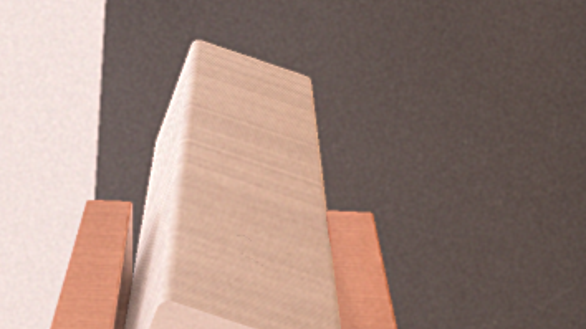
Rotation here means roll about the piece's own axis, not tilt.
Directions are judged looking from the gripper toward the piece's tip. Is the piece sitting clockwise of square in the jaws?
yes

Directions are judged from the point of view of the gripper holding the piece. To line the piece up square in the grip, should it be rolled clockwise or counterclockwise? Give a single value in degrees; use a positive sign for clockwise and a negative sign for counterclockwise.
-17
